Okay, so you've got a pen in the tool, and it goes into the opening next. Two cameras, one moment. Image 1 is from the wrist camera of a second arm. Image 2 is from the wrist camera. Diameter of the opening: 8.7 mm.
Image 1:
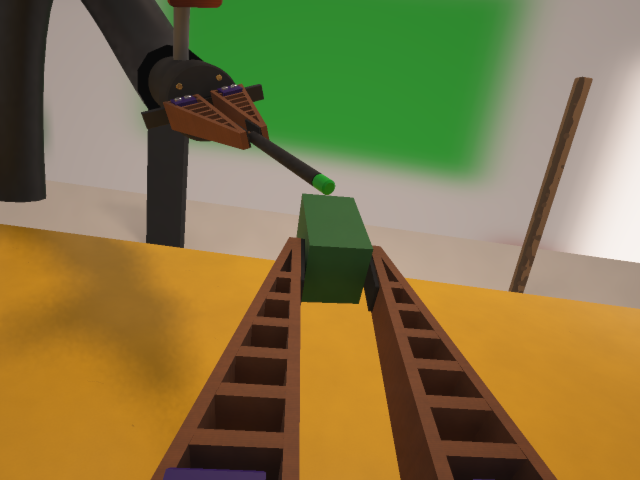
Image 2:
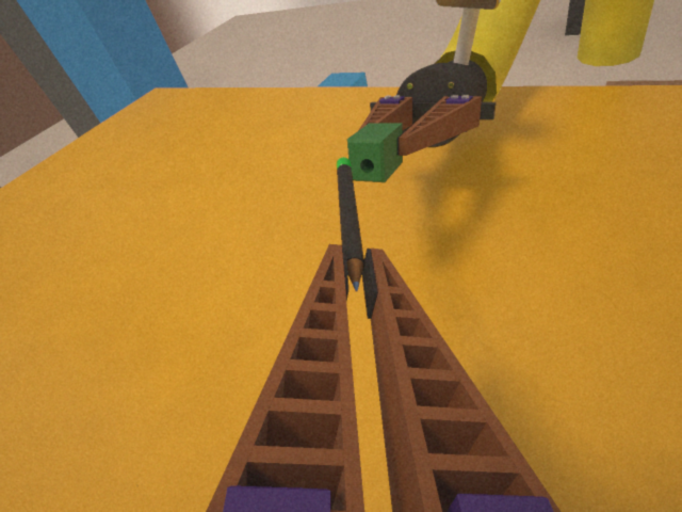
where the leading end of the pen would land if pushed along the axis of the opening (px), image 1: [335, 209]

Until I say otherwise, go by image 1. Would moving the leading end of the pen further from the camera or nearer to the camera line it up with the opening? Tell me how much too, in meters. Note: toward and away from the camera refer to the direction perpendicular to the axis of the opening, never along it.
further, 0.0056 m

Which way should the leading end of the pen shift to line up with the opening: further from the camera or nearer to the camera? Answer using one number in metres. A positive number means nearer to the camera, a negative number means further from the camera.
-0.0056
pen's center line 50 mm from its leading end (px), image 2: [347, 206]
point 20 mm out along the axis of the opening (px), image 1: [315, 202]
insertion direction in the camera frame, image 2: [0.39, -0.49, 0.78]

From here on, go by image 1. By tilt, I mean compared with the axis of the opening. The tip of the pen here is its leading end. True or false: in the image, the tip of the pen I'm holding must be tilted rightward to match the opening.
False
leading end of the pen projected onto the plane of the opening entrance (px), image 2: [357, 152]
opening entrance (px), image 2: [367, 166]
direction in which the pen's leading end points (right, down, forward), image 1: [0.52, 0.46, -0.72]
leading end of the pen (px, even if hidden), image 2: [343, 163]
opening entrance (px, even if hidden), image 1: [320, 223]
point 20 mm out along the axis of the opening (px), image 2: [354, 177]
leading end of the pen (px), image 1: [329, 188]

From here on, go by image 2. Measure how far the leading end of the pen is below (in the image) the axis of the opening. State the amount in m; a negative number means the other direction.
-0.0075

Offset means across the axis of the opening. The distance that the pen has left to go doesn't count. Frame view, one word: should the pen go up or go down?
down

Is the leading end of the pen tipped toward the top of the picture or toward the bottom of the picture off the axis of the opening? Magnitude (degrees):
up, 3 deg
